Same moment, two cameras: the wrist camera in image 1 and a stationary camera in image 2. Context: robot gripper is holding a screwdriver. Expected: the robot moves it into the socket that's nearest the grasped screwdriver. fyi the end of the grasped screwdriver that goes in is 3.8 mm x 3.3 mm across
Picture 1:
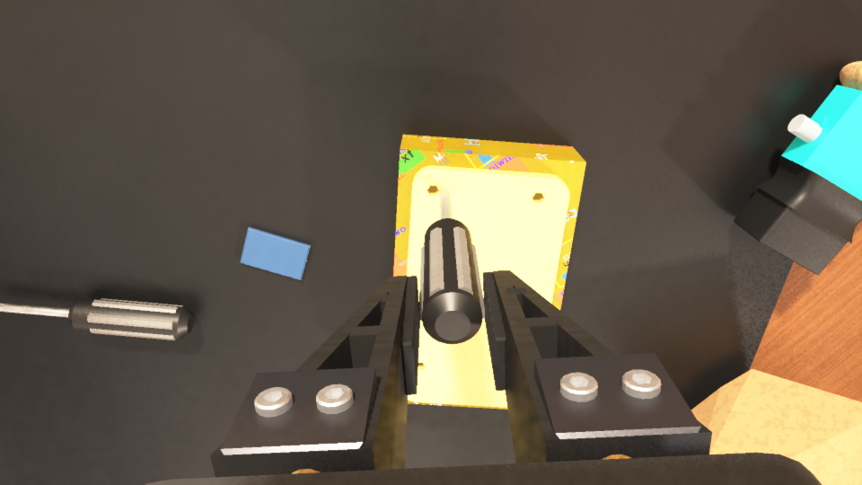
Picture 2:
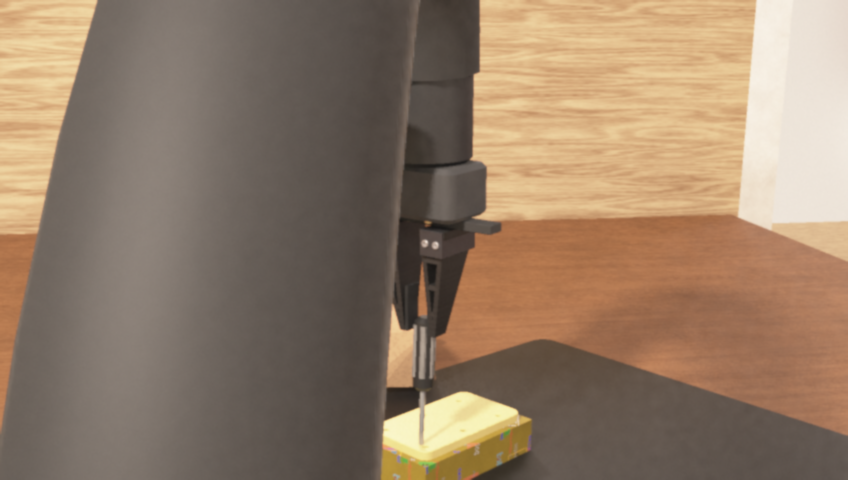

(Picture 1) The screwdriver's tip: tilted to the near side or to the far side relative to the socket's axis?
near side

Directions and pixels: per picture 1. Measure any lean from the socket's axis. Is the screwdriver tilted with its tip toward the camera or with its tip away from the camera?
It's tilted 2° with its tip toward the camera.

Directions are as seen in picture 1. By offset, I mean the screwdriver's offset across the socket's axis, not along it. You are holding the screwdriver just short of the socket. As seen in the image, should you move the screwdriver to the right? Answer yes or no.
No

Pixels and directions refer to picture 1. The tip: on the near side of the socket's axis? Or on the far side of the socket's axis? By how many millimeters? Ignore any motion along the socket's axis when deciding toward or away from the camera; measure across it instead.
far side, 0.4 mm

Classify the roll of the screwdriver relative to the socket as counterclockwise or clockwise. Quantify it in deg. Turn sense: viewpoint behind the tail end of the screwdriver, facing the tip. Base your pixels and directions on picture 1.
clockwise, 1°

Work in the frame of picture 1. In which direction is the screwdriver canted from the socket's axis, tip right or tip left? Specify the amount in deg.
0°

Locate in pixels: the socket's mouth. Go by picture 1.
[433, 191]

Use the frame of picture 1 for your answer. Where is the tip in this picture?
[444, 192]

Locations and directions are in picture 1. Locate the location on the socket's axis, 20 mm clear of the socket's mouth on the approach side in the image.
[433, 209]

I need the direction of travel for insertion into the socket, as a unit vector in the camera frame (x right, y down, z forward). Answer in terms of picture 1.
[0.00, -0.39, 0.92]

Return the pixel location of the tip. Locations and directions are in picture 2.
[421, 444]

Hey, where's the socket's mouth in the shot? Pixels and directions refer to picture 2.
[425, 446]

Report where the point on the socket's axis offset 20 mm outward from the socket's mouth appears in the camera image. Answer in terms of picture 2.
[426, 418]

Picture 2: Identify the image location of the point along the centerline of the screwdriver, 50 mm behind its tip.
[423, 374]

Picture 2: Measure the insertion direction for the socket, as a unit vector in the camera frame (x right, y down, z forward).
[-0.01, 0.97, 0.22]

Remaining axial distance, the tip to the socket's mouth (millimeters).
0.2 mm

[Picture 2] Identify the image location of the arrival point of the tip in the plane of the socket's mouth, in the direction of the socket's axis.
[421, 444]

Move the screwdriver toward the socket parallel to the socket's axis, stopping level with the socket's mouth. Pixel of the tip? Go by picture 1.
[444, 191]

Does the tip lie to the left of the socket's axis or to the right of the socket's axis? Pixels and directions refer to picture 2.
left

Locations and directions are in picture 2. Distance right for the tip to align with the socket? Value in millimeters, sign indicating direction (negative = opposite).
3.1
